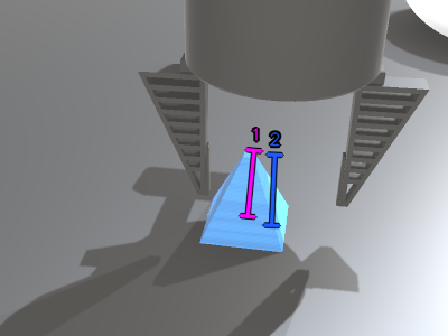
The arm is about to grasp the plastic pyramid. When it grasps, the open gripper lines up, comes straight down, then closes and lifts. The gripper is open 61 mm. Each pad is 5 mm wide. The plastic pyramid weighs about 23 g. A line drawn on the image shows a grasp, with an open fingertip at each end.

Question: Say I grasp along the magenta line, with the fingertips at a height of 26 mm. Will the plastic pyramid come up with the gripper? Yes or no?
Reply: Yes
